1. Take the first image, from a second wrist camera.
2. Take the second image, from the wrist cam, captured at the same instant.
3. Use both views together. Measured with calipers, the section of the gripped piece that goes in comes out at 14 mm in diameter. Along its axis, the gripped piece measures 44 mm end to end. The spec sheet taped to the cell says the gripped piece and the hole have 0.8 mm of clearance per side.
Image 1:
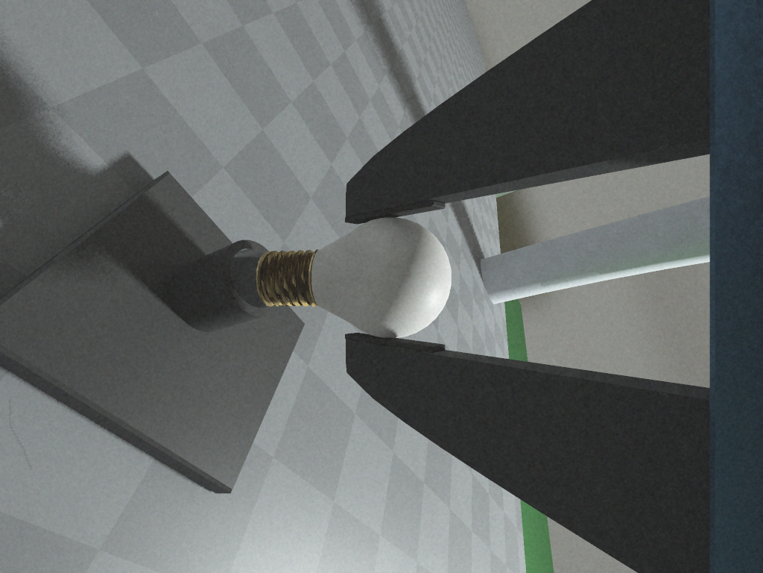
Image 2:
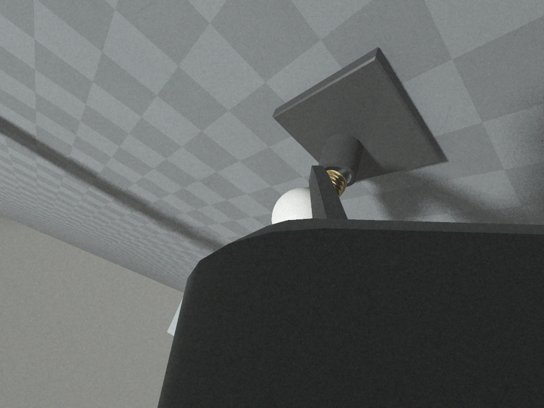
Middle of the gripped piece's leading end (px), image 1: x=268, y=278
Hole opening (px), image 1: x=255, y=277
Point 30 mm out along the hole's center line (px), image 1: x=353, y=241
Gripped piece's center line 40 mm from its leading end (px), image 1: x=430, y=277
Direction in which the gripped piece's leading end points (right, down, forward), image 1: [-0.98, 0.00, 0.21]
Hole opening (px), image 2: x=335, y=176
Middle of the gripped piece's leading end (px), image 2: x=334, y=180
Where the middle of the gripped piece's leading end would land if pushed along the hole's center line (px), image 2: x=336, y=174
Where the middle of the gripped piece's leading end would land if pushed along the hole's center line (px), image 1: x=257, y=282
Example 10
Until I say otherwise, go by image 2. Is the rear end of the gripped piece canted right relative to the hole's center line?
No
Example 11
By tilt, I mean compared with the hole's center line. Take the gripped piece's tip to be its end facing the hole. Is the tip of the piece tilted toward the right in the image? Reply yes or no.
yes
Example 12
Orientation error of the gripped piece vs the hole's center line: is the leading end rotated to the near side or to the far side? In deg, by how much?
Far side, 15 degrees
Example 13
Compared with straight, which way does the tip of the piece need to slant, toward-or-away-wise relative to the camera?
Toward the camera
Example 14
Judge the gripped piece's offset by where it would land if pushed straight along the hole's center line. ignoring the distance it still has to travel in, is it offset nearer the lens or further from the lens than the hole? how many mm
nearer the lens, 1 mm
